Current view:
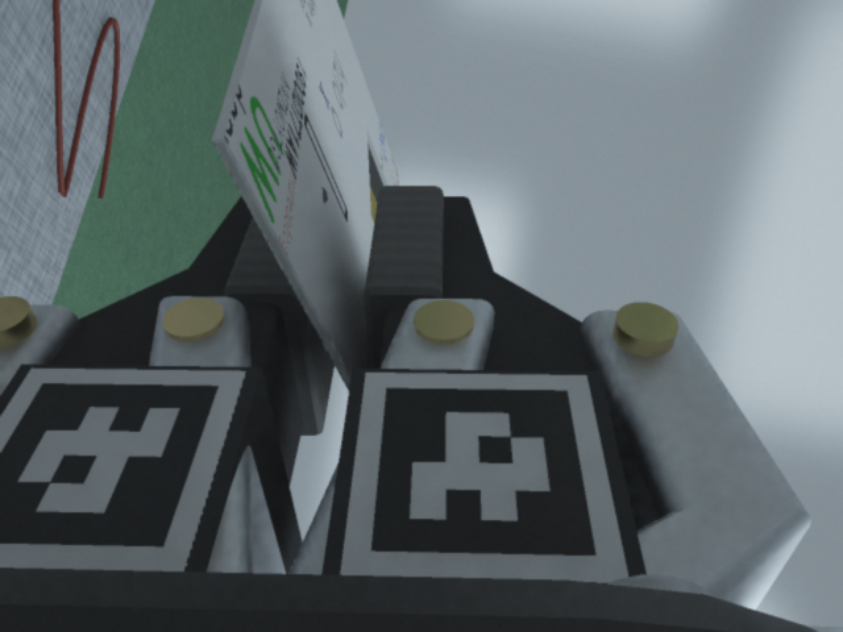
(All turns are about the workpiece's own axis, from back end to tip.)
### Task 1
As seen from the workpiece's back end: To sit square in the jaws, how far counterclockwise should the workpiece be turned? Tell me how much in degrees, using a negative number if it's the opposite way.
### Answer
-15
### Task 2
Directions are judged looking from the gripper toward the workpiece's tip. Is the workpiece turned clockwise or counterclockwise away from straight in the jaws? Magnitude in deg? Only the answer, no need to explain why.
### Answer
15° counterclockwise
